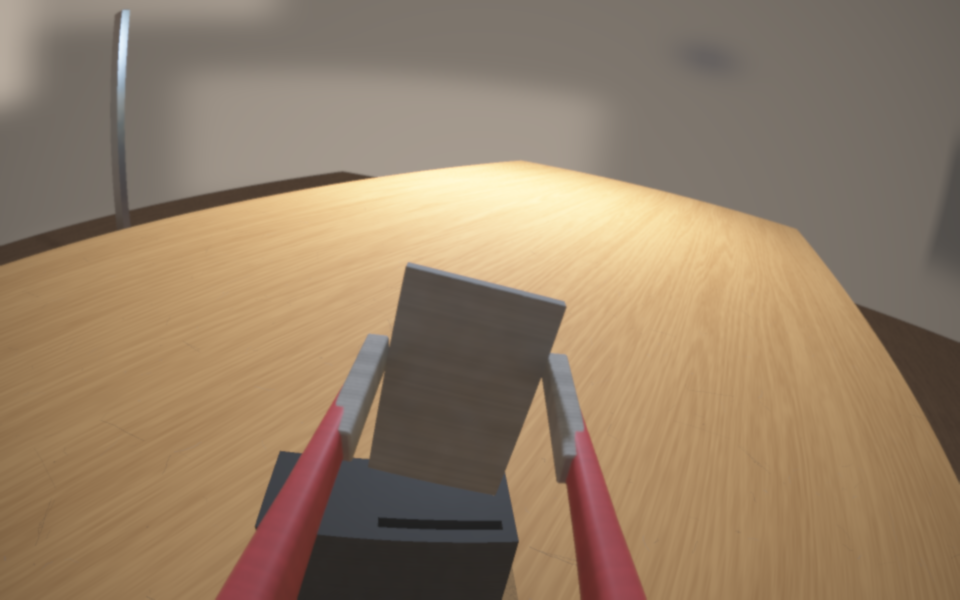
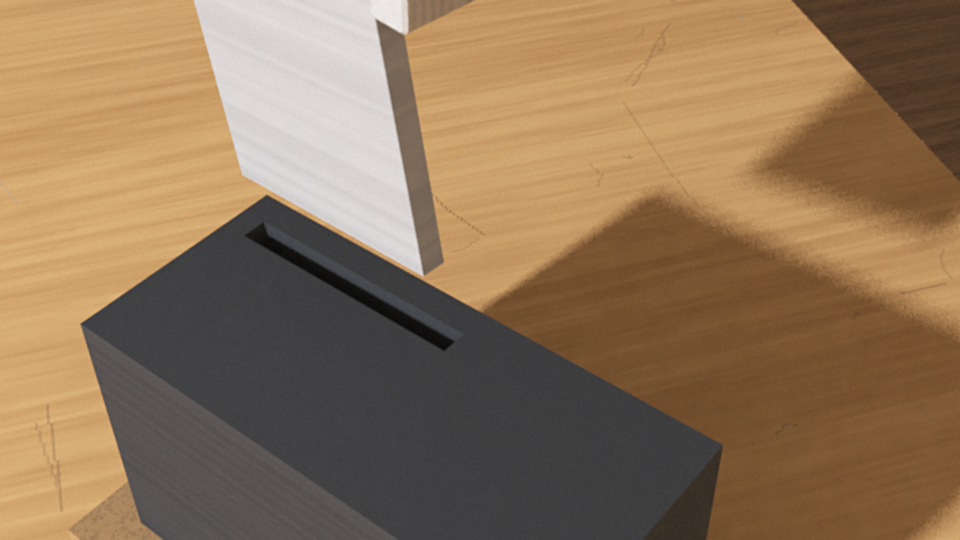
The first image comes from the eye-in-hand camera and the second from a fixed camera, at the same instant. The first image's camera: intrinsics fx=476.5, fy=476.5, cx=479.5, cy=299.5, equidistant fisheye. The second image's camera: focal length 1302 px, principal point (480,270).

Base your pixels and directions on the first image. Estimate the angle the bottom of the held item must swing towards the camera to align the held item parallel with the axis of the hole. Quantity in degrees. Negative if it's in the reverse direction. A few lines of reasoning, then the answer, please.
If it were straight, the held item would be seen about 45° from end-on
It's seen about 46° from end-on
Its top leans 46 - 45 = 1° away from the camera, so its bottom points towards the camera
Answer: -1
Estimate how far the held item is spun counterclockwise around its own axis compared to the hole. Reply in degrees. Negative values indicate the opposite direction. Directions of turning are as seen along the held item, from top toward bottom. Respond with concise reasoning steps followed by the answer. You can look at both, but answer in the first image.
Across its bottom, its midline runs from (368,463) to (495,491)
Matched to the hole, that would run from (367,469) to (494,486)
So it's rolled about 7° clockwise
Answer: -7
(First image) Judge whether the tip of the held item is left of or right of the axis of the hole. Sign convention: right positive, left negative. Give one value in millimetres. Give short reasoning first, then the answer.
Bottom at (432,479), hole at (440,524)
Gap along the axis ≈ 19.6 mm
Pushed straight in, it lands at (429,515)
Its miss has a component of 11.8 px left
Scale that way ≈ 2.73 px/mm
Offset = 11.8 / 2.73 = 4.3 mm
Answer: -4.3
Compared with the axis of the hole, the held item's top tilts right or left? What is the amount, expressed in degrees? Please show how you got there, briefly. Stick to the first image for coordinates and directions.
Bottom at (432,479)
50 mm back along its center line: (466,358)
If it were straight, that would be at (442,355)
The difference has a component of 24.1 px right
At about 3.47 px/mm, that's 24.1 / 3.47 = 6.9 mm
Its top leans asin(6.9 / 50) = 8° that way, so its bottom points left
Answer: 8° right
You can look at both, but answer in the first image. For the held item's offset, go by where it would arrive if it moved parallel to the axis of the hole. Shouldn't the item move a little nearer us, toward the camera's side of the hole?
Yes
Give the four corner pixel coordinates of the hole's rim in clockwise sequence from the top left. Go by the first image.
(378,517), (501,520), (503,529), (377,527)
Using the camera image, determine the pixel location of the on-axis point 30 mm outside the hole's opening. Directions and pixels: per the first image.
(446,467)
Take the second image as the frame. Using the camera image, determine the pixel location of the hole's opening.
(349,282)
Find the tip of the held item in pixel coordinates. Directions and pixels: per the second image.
(336,216)
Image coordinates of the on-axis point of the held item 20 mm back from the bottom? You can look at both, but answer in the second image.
(311,104)
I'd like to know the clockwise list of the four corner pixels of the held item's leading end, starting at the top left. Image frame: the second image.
(242,175), (262,164), (444,263), (423,277)
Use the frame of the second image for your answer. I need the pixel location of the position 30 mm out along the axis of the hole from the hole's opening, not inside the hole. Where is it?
(333,138)
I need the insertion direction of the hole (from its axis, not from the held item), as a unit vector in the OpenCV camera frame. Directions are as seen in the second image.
[0.01, 0.74, 0.67]
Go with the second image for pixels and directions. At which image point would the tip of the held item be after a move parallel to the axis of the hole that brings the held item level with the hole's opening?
(347,308)
